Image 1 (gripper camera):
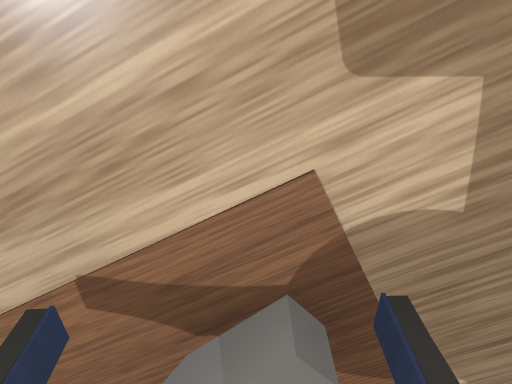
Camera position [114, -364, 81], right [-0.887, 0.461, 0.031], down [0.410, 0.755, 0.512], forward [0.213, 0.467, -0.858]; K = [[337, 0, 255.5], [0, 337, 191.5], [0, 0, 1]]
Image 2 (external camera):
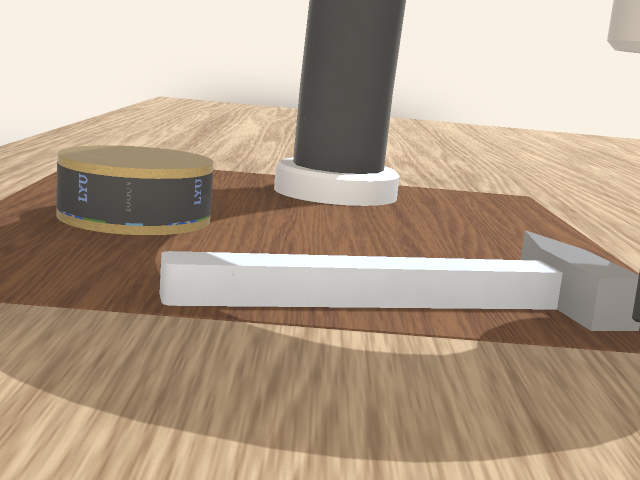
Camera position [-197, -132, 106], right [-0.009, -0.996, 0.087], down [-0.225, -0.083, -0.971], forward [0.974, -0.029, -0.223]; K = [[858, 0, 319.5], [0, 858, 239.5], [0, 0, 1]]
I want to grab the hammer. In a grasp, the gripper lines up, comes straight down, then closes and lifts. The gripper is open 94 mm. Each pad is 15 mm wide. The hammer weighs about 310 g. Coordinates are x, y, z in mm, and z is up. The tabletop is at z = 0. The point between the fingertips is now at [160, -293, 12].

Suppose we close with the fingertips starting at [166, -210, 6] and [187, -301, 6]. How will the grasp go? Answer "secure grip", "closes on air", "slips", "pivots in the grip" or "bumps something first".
bumps something first
